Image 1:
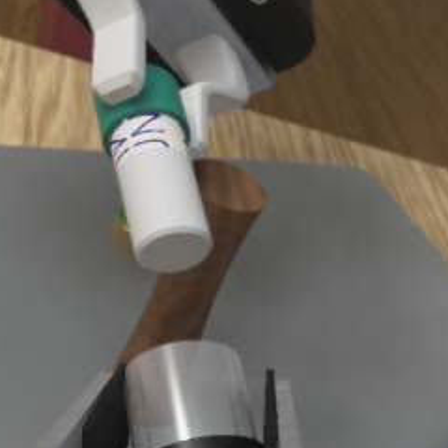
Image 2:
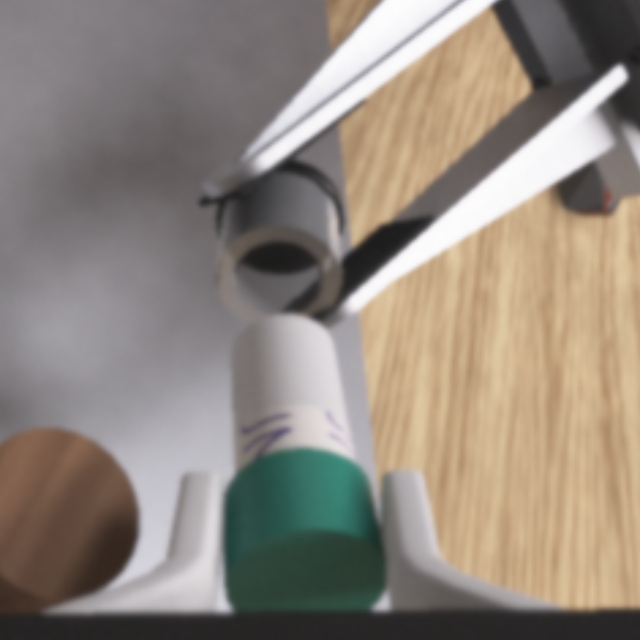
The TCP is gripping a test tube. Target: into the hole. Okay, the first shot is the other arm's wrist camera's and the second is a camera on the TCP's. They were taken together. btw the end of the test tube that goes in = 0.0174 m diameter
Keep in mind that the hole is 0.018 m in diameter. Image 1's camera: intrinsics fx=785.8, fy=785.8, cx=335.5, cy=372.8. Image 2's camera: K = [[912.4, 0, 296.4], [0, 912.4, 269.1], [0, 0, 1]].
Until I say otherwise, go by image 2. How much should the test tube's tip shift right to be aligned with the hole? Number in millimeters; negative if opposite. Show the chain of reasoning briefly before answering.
Tip at (282, 352), hole at (278, 279)
Gap along the axis ≈ 28.3 mm
Pushed straight in, it lands at (283, 260)
Its miss has a component of 4.8 px right
Scale that way ≈ 5.12 px/mm
Offset = 4.8 / 5.12 = 0.9 mm
Answer: -0.9
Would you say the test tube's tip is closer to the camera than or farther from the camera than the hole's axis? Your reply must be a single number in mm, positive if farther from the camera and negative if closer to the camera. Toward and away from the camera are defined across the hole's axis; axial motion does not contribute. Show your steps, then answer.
Image 2: tip at (282, 352), hole at (278, 279)
Image 1: tip at (175, 253), hole at (181, 371)
Let g be the gap along the axis, d the offset away from image 2's camera, and s the offset to the right in image 2
s ≈ 0.9 mm
In image 2 it looks 12.2 mm out along the axis: 0.57 g + 0.82 d = 12.2
In image 1 it looks 26.4 mm out along the axis: 0.88 g - 0.25 d + 0.41 s = 26.4
Solving: g = 28.2 mm, d = -4.7 mm
Answer: -4.7
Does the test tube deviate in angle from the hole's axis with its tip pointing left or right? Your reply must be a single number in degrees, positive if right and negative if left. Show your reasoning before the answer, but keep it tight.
Tip at (282, 352)
30 mm back along its center line: (296, 486)
If it were straight, that would be at (279, 487)
The difference has a component of 16.7 px right
At about 7.09 px/mm, that's 16.7 / 7.09 = 2.4 mm
Its tail end leans asin(2.4 / 30) = 5° that way, so its tip points left
Answer: -5
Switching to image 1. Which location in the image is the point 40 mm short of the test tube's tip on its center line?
(141, 116)
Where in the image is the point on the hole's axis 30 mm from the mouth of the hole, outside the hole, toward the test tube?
(160, 258)
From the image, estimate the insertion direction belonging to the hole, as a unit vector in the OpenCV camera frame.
[0.25, 0.86, -0.44]
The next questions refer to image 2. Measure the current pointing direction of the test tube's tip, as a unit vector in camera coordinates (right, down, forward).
[-0.08, -0.55, 0.83]
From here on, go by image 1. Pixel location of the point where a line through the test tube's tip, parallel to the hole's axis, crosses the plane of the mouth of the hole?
(196, 361)
